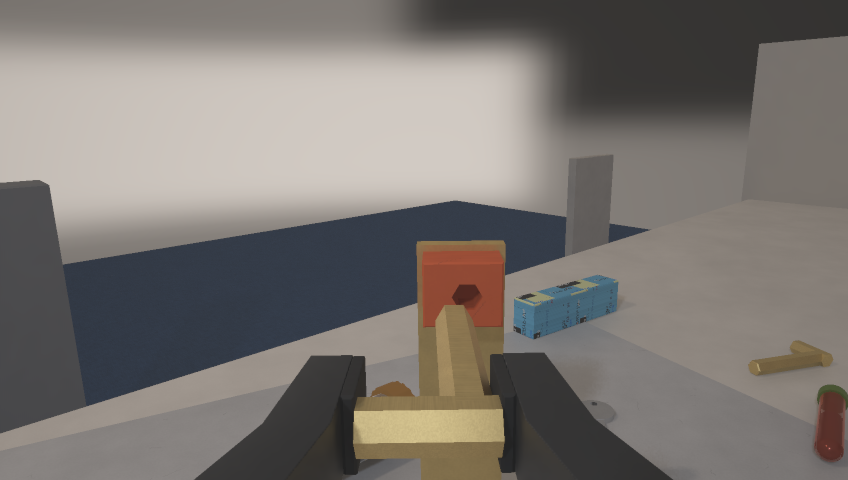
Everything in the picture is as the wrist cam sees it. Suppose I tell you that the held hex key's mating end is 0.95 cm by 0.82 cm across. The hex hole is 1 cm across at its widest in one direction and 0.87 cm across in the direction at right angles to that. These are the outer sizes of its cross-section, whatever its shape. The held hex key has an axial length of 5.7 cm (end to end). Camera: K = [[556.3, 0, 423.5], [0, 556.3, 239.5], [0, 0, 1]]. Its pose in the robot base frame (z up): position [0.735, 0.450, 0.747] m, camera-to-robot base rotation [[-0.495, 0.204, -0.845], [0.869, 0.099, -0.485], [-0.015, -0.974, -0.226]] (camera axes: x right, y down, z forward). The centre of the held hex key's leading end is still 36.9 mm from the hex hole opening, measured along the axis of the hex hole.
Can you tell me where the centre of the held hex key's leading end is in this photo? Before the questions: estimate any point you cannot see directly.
(453, 319)

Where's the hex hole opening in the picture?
(467, 297)

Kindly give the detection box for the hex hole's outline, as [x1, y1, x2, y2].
[452, 284, 481, 310]

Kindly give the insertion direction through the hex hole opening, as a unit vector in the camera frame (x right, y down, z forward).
[0.02, -0.23, 0.97]

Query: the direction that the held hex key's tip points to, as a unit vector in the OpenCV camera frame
[0.00, -0.18, 0.98]

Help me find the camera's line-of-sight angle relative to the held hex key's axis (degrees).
19 deg

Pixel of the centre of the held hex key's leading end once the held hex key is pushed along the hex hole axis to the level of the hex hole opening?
(450, 277)

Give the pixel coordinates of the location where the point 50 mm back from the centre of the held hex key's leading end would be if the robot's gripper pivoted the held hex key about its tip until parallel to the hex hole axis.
(463, 429)

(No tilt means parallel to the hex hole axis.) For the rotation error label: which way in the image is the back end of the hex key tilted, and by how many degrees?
Right, 2°

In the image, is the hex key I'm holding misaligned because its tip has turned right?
No

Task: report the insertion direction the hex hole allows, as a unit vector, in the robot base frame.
[-0.88, -0.48, 0.00]

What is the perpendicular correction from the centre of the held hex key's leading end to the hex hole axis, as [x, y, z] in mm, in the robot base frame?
[-2.6, 4.7, -6.7]

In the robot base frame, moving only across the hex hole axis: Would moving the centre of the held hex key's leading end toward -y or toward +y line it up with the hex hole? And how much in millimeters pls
+y, 5 mm

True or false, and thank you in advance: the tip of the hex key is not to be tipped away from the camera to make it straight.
True

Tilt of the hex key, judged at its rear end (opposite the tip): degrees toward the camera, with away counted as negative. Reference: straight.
2°

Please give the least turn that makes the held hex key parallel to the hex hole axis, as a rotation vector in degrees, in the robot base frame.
[-1, 2, -1]

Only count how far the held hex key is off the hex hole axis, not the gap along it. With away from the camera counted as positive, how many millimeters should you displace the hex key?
7 mm

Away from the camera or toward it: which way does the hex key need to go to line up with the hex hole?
away

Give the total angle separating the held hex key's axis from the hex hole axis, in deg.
3 deg
